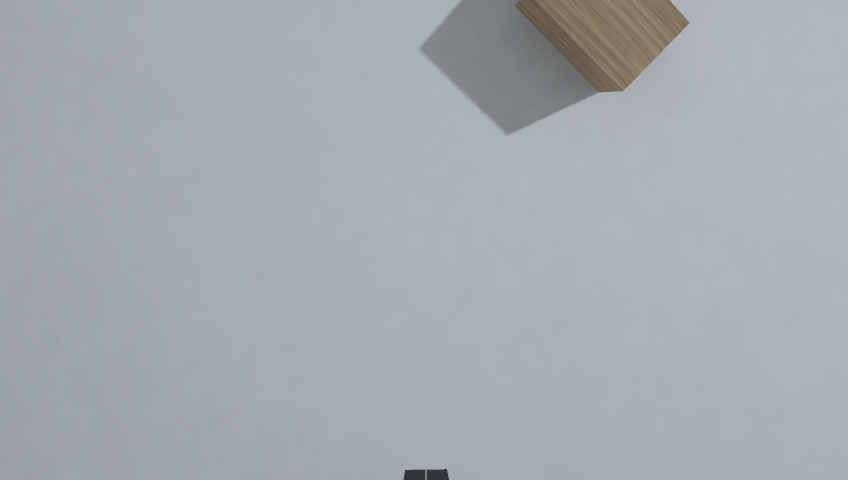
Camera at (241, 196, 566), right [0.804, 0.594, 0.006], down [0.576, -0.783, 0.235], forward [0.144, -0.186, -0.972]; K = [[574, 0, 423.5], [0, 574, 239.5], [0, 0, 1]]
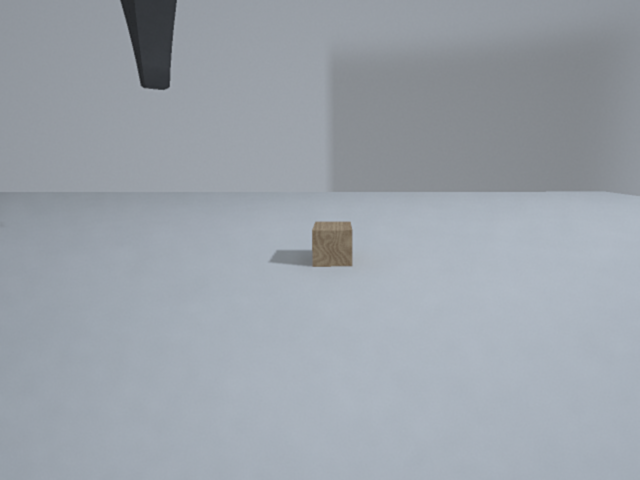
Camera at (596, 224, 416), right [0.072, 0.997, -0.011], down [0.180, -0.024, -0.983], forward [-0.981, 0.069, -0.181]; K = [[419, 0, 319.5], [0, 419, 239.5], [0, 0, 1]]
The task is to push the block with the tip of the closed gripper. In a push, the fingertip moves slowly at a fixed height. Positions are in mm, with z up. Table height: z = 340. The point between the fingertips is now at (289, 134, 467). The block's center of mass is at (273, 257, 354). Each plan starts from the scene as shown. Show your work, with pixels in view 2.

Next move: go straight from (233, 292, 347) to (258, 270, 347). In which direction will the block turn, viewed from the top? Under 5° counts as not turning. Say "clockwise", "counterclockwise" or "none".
Center of mass: (332, 242)
Path: (367, 241) to (346, 247)
The line of the push goes through the center of mass.
That leaves almost no lever to turn it.
Answer: none

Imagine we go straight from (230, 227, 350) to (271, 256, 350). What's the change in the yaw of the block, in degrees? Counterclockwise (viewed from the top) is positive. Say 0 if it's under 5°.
Center of mass: (332, 242)
Path: (294, 238) to (331, 246)
Looking along the push, its line passes 1 mm left of the center of mass.
The fingertip meets that side 43° from head-on, so it slides along it, and the force ends up left of the center of mass.
That turns it clockwise.
Answer: -12

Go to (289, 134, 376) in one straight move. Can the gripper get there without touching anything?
Path of the gripper's tip: (155, 88) to (166, 220)
Height above the table: 127 mm to 36 mm
Nothing is in the way.
Answer: Yes

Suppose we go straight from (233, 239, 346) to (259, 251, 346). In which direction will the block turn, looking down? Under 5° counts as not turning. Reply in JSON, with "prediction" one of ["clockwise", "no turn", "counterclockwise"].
Center of mass: (332, 242)
Path: (307, 242) to (323, 248)
Looking along the push, its line passes 1 mm left of the center of mass.
That leaves almost no lever to turn it.
Answer: {"prediction": "no turn"}

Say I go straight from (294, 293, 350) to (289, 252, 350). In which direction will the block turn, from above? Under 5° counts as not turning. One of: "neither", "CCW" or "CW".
Center of mass: (332, 242)
Path: (383, 251) to (329, 251)
Looking along the push, its line passes 16 mm left of the center of mass.
Pushing on the left turns it clockwise.
Answer: CW

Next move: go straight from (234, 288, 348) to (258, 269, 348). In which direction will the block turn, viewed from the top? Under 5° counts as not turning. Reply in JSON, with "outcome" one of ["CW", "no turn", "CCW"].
Center of mass: (332, 242)
Path: (363, 240) to (345, 245)
The line of the push goes through the center of mass.
That leaves almost no lever to turn it.
Answer: {"outcome": "no turn"}
